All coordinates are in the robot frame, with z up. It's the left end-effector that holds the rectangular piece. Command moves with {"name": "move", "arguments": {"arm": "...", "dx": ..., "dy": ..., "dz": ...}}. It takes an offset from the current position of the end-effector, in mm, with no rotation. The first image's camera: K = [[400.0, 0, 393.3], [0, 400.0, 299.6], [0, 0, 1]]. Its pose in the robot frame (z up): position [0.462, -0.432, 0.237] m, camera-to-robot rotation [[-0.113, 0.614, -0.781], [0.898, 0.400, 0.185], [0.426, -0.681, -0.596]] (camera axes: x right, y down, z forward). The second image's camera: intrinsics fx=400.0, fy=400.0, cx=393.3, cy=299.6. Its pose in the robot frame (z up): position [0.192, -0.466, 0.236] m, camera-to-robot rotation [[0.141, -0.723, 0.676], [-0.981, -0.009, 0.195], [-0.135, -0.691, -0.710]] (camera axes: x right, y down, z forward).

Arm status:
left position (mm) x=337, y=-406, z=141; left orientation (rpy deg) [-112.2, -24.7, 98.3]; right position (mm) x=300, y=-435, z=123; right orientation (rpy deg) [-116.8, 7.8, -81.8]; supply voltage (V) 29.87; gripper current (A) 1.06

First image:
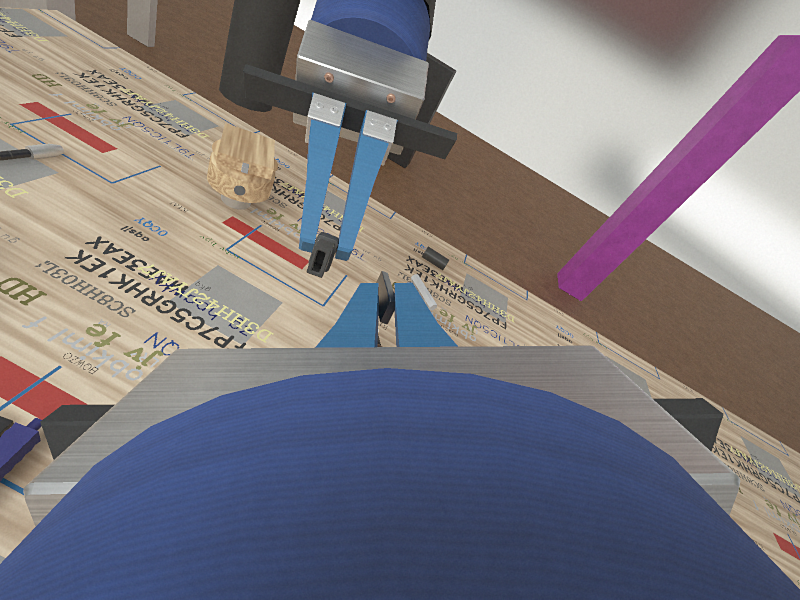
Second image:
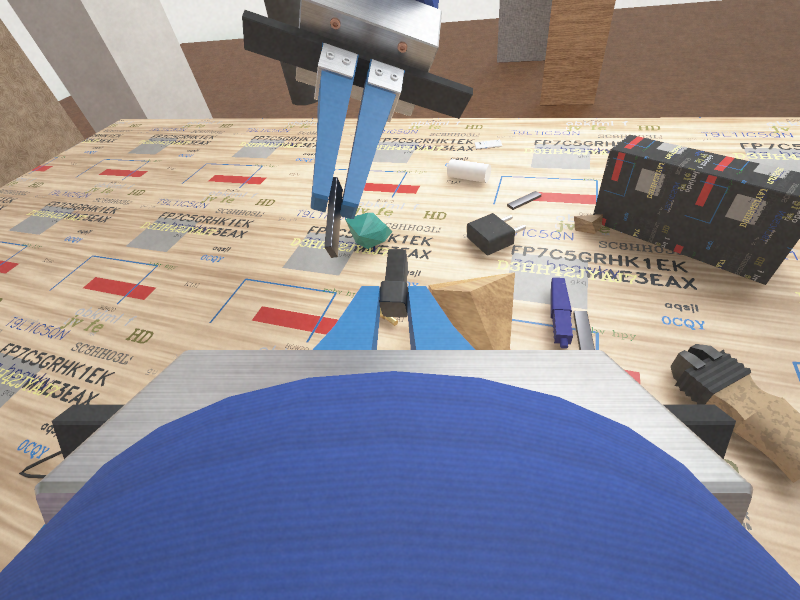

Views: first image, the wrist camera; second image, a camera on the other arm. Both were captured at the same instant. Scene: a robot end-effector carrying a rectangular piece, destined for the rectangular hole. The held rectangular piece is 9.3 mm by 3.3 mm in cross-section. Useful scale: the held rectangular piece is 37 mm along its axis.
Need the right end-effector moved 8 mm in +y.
{"name": "move", "arguments": {"arm": "right", "dx": 0, "dy": 8, "dz": 0}}
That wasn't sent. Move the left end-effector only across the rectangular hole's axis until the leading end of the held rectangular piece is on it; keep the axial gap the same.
{"name": "move", "arguments": {"arm": "left", "dx": 1, "dy": -28, "dz": -4}}
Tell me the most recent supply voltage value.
29.87 V
